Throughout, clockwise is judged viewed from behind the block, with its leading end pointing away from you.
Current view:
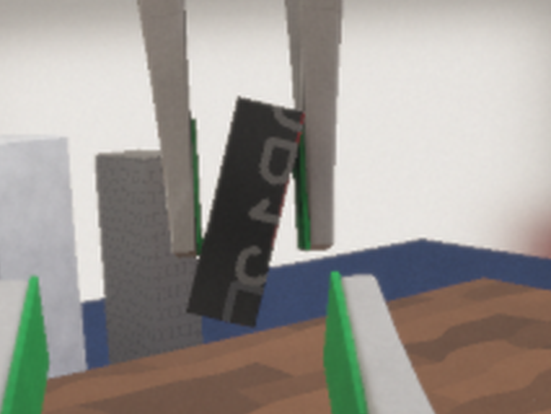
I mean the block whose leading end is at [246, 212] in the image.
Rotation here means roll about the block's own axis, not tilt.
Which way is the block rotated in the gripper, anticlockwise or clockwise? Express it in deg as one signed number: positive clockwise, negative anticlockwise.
-16
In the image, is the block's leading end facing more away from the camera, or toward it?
Toward
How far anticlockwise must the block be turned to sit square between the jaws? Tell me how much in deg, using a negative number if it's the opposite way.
-16
